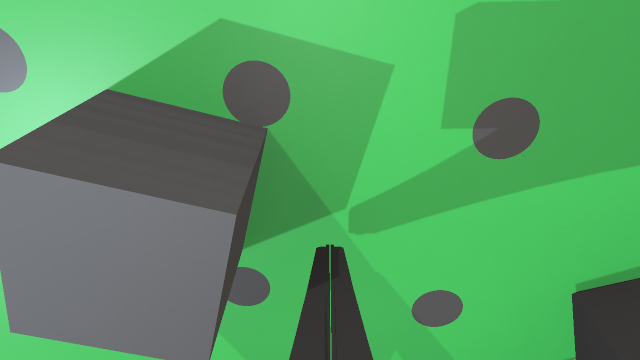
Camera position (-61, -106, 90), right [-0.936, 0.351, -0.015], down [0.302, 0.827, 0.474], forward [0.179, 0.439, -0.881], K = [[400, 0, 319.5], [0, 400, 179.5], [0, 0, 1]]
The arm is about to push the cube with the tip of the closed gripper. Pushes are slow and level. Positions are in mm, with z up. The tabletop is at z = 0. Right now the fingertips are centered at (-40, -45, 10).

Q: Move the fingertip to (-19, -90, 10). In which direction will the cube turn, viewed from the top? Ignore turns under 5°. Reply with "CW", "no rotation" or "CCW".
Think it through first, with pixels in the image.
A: The push goes from (329, 257) to (164, 126).
In the image, it goes mostly left.
The center of mass is at (153, 218). Projected to the push's height, it's at (167, 197).
The push's line passes above the center of mass.
Pushing left, above the center of mass, turns it counterclockwise.
Answer: CCW

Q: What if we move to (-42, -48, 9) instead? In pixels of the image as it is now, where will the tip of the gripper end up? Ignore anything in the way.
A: (335, 243)

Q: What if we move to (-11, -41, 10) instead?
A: (233, 298)

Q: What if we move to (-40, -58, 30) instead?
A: (308, 272)

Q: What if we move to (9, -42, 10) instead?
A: (167, 313)
